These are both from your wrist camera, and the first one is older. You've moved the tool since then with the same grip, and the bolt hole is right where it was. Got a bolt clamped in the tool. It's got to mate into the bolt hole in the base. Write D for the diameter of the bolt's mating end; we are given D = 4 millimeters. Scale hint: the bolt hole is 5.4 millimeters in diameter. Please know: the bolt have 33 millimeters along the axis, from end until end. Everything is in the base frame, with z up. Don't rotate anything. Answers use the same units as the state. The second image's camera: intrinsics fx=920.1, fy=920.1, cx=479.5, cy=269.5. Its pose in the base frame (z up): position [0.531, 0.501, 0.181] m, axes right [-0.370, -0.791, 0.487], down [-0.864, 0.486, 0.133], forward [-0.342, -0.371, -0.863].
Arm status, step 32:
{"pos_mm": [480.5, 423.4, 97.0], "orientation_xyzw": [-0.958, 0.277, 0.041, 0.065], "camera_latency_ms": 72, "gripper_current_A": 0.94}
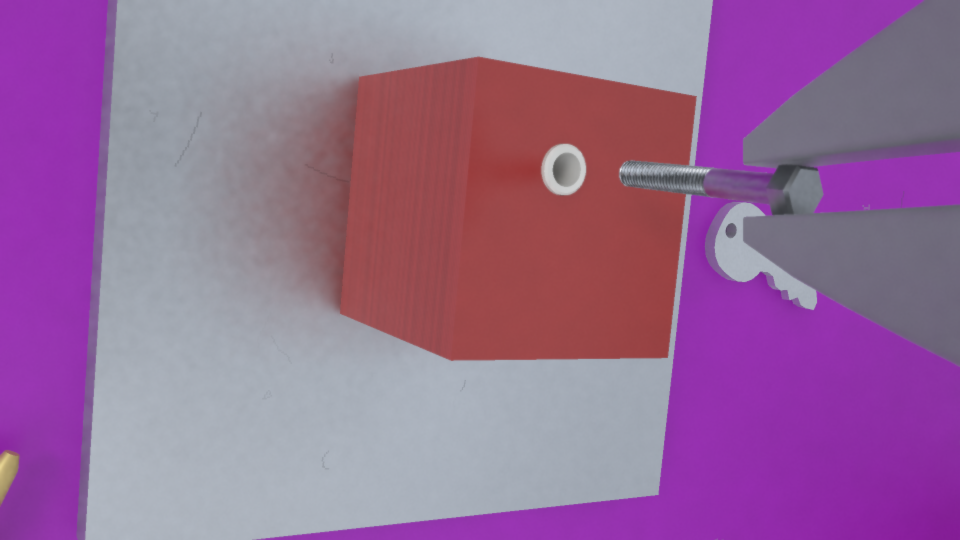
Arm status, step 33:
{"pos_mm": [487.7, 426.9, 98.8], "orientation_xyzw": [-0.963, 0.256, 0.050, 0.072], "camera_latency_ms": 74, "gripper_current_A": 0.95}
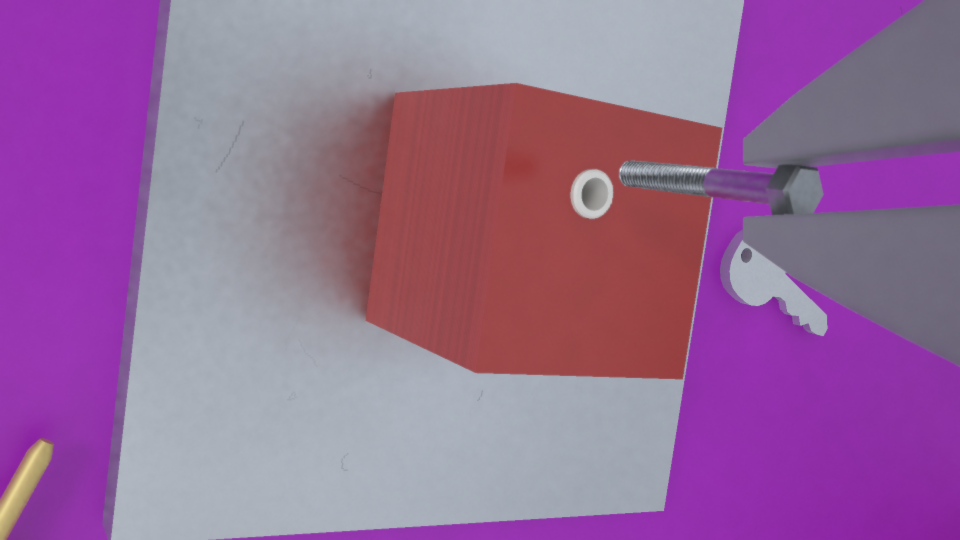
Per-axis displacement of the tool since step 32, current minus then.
[7.2, 3.5, 1.8]
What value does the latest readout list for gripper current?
0.95 A
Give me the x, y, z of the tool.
[487.7, 426.9, 98.8]
